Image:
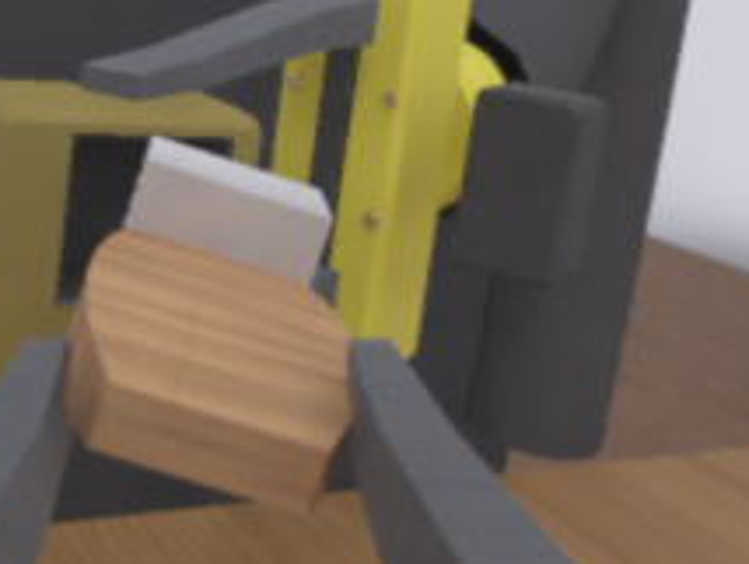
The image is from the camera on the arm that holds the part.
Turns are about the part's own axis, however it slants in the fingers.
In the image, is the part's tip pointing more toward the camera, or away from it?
away

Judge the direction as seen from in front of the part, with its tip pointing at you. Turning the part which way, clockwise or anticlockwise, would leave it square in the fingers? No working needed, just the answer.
clockwise

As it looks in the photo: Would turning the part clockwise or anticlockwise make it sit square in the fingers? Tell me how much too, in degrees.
anticlockwise, 18°
